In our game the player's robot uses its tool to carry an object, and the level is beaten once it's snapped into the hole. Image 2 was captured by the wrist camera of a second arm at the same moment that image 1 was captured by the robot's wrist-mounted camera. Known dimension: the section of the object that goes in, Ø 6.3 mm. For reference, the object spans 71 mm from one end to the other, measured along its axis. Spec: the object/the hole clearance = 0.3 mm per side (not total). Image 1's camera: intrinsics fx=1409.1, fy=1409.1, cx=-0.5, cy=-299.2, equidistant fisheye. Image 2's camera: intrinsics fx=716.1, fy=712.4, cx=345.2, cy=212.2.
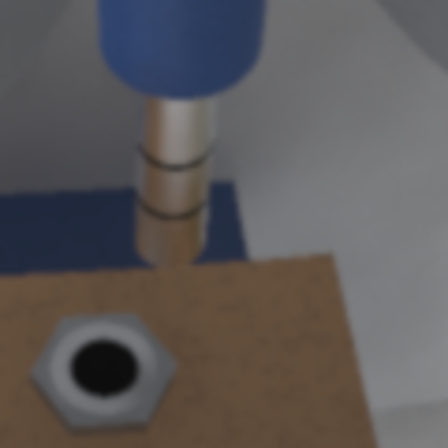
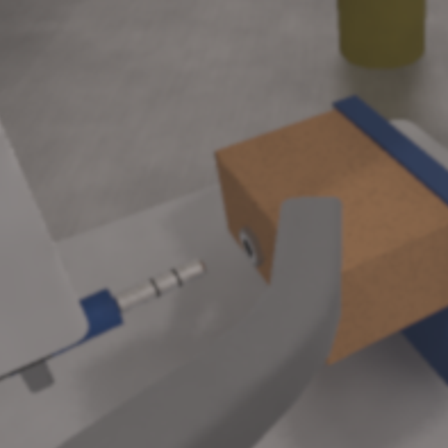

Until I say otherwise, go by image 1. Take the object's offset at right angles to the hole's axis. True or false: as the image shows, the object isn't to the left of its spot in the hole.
True
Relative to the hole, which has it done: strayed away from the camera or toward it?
away
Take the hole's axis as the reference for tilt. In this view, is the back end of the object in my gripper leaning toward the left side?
Yes
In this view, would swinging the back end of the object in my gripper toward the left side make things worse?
Yes
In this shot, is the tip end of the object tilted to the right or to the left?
It's tilted to the right.
